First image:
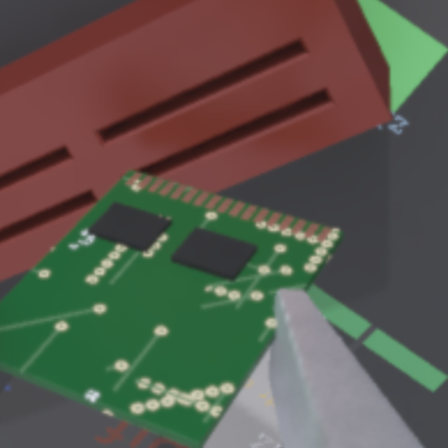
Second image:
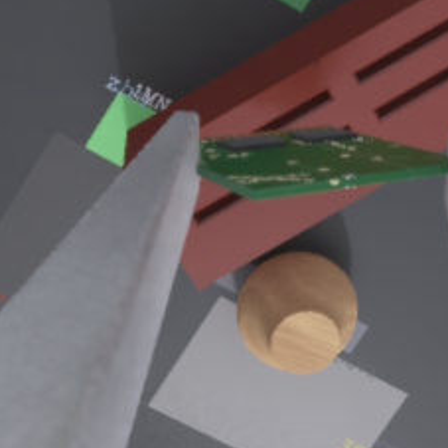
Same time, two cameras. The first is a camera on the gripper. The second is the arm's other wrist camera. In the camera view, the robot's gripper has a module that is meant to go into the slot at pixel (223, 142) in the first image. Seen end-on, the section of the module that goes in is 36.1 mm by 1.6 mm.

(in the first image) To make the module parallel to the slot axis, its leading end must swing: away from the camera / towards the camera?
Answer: away
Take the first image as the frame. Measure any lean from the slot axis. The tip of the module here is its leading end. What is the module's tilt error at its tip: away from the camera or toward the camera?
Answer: The tip is off by 14.7° toward the camera.
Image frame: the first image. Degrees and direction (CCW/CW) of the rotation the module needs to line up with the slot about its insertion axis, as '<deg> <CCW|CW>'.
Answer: 30.3 CCW
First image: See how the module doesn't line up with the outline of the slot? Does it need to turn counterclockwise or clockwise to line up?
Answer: counterclockwise
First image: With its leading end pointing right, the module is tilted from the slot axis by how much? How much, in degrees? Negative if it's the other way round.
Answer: 16.4
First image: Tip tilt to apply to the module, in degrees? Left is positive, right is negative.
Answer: +16.4°
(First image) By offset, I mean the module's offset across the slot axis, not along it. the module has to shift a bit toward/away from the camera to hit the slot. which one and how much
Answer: toward, 4 mm
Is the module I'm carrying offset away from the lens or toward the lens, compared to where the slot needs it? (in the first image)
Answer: It's offset away from the lens.
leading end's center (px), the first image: (231, 202)
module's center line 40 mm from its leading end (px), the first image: (98, 363)
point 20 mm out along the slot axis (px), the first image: (207, 192)
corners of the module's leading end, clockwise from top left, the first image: (130, 168), (343, 230), (342, 239), (130, 177)
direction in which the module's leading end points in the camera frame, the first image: [0.53, -0.51, 0.68]
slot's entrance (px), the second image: (251, 140)
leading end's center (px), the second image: (241, 138)
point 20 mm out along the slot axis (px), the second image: (260, 177)
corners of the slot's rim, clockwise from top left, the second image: (169, 180), (327, 90), (332, 99), (175, 189)
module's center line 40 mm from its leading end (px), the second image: (344, 172)
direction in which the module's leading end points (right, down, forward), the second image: [-0.43, -0.03, 0.90]
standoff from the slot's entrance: 12 mm
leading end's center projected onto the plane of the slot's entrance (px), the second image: (236, 117)
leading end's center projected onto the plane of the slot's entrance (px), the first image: (239, 170)
